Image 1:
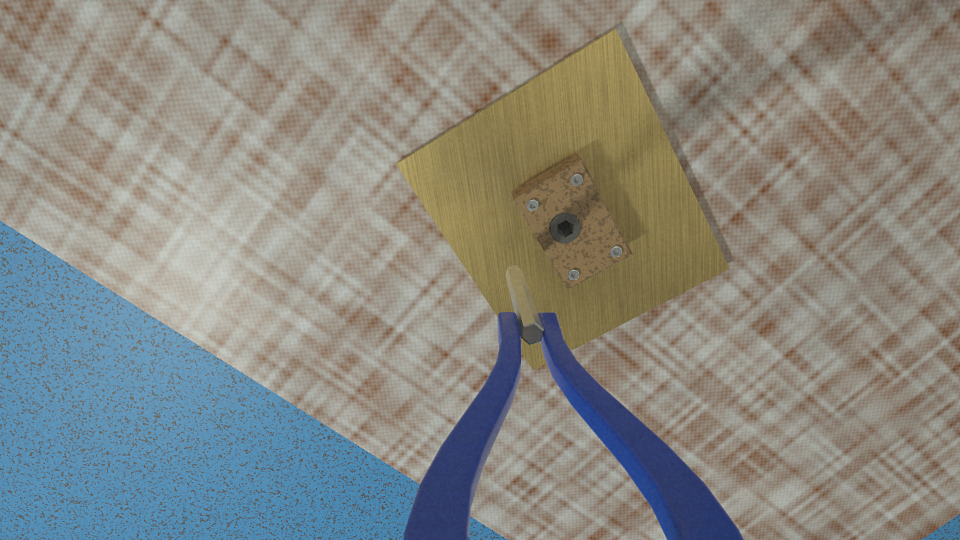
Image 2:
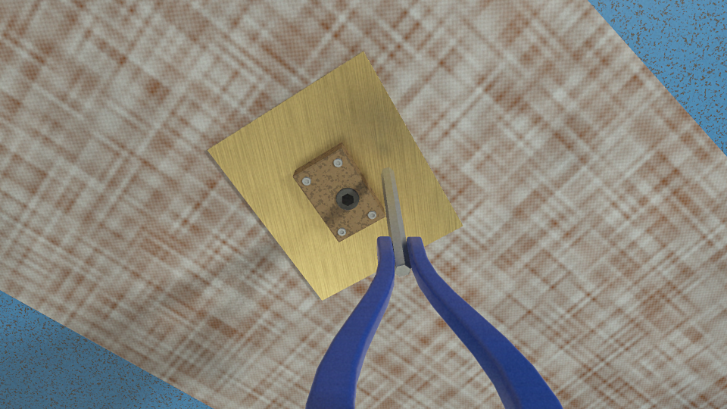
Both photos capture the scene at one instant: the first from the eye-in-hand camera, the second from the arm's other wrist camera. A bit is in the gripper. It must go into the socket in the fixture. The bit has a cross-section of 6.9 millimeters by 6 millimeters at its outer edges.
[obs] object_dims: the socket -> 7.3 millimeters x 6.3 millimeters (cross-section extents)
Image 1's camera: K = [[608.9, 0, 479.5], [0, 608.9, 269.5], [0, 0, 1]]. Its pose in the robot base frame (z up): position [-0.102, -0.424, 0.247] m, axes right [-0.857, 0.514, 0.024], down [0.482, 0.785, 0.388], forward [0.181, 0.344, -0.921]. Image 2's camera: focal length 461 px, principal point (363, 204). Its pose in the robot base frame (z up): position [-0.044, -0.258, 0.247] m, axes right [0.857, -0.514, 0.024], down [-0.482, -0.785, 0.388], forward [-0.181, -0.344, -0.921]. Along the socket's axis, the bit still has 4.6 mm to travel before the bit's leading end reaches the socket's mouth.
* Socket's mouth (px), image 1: (565, 228)
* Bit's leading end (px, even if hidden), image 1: (513, 272)
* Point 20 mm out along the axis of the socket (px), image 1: (573, 246)
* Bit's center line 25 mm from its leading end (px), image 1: (518, 288)
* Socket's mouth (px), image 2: (347, 199)
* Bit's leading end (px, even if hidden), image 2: (387, 172)
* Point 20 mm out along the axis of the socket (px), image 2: (347, 215)
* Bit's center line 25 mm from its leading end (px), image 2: (391, 198)
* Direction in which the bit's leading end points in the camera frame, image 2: [-0.03, -0.54, 0.84]
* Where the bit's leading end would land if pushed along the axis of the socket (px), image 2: (386, 169)
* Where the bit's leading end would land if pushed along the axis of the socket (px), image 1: (512, 268)

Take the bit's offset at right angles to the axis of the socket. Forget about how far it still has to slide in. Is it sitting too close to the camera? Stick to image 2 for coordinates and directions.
Yes

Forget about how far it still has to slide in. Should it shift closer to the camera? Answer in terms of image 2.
No

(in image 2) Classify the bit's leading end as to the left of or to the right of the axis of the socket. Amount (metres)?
0.022 m right

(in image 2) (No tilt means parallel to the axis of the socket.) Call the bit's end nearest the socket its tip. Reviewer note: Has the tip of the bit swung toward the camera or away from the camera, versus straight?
The tip has swung 10° toward the camera.

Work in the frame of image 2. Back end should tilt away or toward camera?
toward

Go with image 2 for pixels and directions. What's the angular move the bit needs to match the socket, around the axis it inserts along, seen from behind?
14 degrees counterclockwise

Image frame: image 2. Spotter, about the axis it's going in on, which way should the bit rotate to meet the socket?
Counterclockwise
